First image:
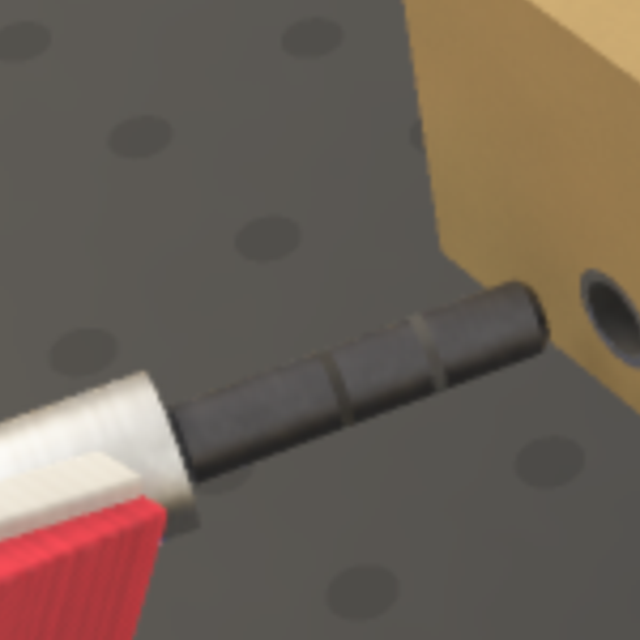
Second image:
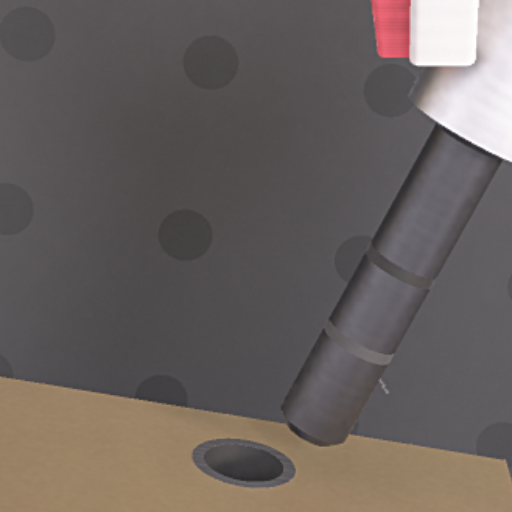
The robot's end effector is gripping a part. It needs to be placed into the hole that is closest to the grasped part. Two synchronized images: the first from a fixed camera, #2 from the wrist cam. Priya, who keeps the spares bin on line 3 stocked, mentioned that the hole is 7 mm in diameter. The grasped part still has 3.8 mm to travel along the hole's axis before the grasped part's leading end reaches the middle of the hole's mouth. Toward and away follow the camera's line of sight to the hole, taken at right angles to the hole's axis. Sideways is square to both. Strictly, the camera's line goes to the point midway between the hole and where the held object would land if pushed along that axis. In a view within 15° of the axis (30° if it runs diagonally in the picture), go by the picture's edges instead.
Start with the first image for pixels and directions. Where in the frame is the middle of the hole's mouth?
(616, 319)
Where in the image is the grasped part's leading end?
(539, 312)
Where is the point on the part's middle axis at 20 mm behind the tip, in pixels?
(296, 402)
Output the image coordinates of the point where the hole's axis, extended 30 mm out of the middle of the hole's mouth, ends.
(301, 520)
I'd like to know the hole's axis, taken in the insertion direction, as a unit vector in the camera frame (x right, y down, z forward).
[0.70, -0.44, 0.56]
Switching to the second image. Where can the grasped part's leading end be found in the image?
(308, 431)
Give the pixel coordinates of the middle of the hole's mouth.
(243, 463)
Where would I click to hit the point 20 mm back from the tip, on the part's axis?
(418, 234)
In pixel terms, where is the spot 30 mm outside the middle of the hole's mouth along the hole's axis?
(308, 133)
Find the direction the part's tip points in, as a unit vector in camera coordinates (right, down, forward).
[-0.47, 0.87, 0.17]
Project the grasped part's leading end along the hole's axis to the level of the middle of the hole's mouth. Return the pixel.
(300, 471)
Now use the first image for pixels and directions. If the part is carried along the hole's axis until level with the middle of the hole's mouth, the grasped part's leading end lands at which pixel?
(577, 288)
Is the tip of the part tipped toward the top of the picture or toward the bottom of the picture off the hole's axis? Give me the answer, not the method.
down
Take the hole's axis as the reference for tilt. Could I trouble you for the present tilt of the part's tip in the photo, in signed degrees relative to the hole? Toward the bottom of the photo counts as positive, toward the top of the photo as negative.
+11.8°
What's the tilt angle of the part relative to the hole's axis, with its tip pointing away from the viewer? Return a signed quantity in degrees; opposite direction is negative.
-12.3
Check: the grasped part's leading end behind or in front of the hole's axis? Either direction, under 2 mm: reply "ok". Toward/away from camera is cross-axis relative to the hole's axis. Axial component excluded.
behind
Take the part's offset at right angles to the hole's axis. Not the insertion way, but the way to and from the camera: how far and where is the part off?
3.3 mm too far from the camera
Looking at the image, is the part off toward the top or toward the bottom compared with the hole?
It's off toward the top of the image.
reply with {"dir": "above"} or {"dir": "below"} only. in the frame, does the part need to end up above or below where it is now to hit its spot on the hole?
{"dir": "below"}
